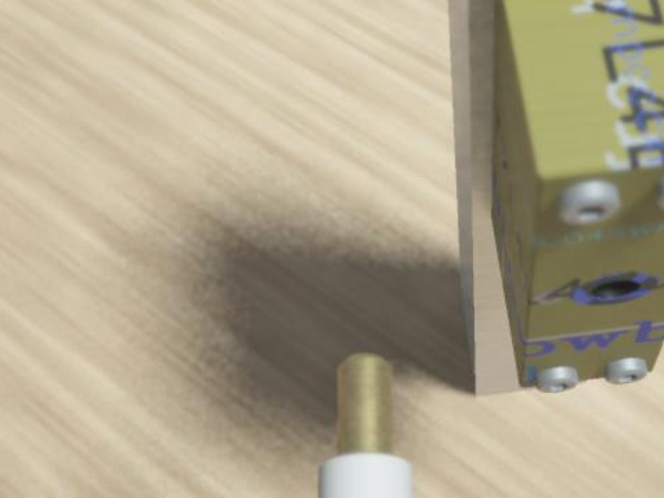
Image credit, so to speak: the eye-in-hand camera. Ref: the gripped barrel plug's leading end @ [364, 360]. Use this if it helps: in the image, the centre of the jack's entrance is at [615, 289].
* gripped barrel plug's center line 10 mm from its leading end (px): [365, 459]
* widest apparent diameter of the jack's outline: 51 px
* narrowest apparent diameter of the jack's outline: 17 px
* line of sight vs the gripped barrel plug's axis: 67°
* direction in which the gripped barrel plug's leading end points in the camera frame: [-0.02, -0.75, 0.66]
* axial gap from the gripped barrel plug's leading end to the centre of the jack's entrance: 8.3 mm
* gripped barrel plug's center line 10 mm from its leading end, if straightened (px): [374, 461]
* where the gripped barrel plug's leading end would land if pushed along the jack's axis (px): [357, 283]
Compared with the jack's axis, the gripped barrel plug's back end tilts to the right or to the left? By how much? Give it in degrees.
left, 4°
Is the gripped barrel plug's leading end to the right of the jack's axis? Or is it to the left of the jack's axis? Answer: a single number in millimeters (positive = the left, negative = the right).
28.6
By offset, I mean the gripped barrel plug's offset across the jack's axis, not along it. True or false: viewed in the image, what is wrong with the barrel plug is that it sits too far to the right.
False
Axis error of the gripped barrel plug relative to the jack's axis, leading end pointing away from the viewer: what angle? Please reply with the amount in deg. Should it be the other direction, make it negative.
6
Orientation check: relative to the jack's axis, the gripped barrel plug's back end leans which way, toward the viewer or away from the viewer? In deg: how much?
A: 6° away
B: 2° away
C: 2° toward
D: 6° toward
D
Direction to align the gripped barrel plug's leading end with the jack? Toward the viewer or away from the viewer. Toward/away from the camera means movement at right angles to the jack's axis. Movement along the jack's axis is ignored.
away
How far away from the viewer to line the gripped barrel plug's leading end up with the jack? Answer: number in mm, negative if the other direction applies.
14.0
